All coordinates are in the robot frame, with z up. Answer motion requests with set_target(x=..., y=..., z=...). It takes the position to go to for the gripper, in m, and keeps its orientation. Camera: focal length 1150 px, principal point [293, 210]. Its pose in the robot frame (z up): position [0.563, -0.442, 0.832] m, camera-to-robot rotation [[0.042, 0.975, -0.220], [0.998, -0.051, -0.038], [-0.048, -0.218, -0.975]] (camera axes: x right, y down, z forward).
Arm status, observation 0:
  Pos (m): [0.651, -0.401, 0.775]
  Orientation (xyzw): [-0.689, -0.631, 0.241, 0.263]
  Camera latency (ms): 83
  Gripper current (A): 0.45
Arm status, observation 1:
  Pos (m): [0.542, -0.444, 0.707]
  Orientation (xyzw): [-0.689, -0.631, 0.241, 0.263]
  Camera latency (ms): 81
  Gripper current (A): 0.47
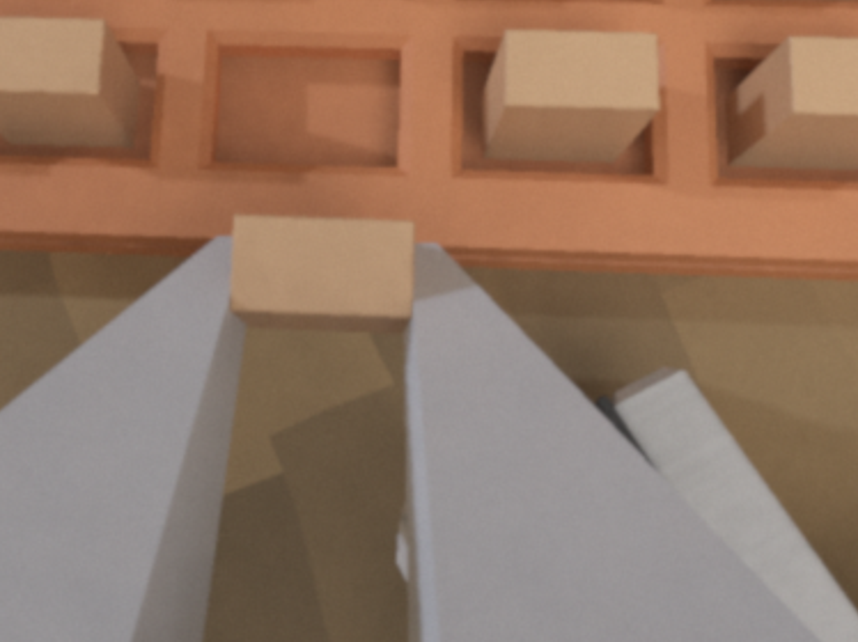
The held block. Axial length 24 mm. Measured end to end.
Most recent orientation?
[-0.689, -0.631, 0.241, 0.263]

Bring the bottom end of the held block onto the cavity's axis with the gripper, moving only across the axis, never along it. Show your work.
Now at [0.542, -0.444, 0.707]
Move by [-0.026, -0.002, 0.000]
x: 0.542 - 0.026 = 0.516
y: -0.444 - 0.002 = -0.446
z: 0.707 + 0.000 = 0.707
Final answer: set_target(x=0.516, y=-0.446, z=0.707)
